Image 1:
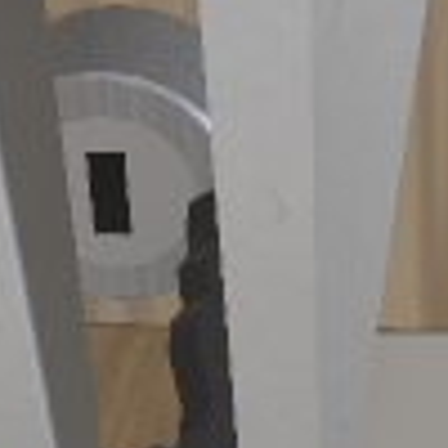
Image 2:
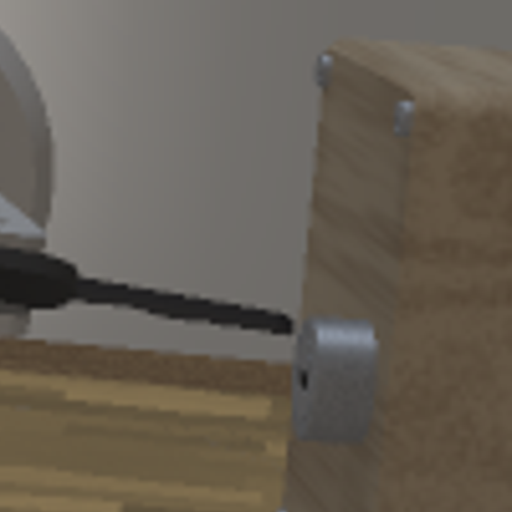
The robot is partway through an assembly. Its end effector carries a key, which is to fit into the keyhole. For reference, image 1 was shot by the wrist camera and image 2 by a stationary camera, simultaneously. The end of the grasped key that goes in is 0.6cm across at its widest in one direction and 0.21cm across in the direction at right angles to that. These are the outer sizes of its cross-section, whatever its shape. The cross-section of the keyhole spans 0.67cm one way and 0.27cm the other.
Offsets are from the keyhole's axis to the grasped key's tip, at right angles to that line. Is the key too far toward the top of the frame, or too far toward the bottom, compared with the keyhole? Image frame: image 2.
Too far toward the top
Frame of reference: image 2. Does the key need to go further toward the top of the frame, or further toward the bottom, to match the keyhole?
Further toward the bottom
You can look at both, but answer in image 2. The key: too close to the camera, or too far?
Too close
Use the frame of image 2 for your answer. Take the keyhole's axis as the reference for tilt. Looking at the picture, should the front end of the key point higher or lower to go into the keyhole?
higher
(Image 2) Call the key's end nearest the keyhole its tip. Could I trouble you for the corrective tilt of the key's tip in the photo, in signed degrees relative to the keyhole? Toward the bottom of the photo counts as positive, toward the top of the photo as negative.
-6°
